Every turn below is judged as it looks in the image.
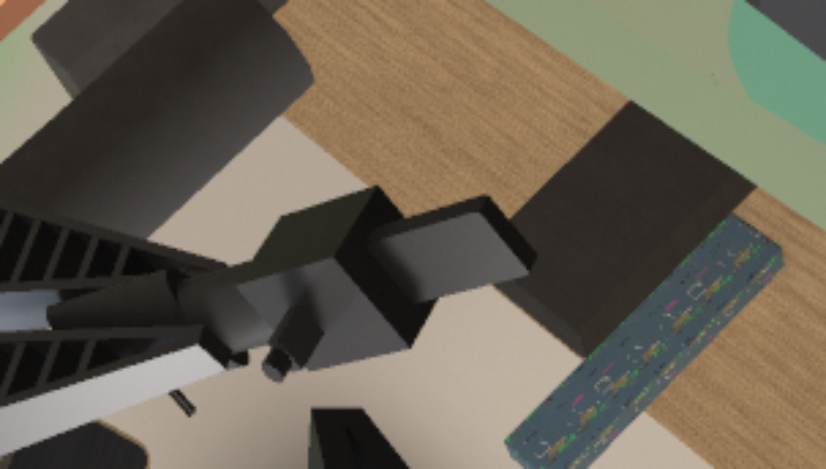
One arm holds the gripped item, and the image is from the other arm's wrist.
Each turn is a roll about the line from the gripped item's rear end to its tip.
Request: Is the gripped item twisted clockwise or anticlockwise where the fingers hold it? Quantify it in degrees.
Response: 16 degrees clockwise
